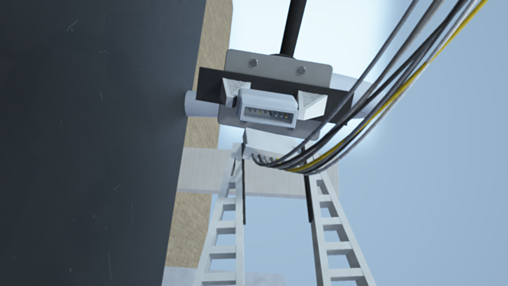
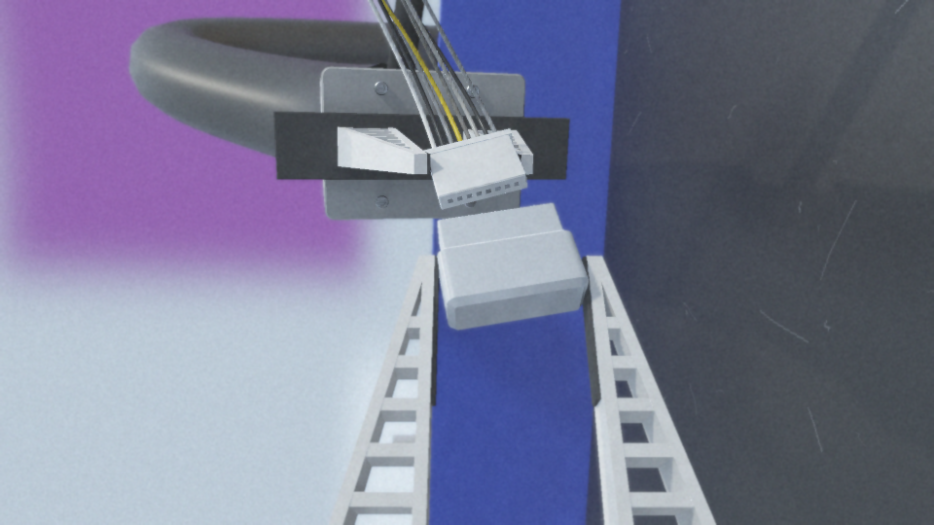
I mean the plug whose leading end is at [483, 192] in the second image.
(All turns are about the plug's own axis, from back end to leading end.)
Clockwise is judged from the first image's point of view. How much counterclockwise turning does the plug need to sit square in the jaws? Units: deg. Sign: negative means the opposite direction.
16
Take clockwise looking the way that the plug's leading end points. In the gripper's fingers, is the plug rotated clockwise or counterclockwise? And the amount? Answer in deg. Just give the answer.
16 degrees clockwise
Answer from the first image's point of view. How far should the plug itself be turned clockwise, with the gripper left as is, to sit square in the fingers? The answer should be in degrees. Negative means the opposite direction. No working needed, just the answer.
-16
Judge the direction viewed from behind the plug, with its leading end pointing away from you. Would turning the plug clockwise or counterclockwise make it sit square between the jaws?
counterclockwise
